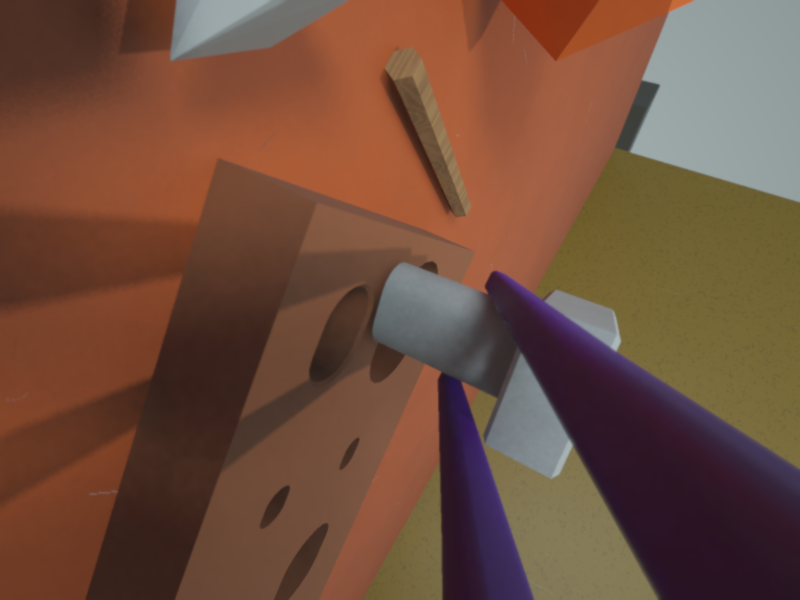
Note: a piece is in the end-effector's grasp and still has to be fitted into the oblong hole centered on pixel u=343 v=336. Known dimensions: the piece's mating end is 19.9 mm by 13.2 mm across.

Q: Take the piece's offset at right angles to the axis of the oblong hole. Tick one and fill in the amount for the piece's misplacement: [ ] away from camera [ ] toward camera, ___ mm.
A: Away from camera, 10.4 mm

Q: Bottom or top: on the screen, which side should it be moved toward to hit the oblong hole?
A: bottom

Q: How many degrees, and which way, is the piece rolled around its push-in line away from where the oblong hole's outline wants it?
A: 5° counterclockwise.

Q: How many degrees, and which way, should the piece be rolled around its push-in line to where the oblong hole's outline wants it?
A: 5° clockwise.

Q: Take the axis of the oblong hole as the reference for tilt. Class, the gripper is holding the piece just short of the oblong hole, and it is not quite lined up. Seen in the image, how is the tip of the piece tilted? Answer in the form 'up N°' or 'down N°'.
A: down 4°
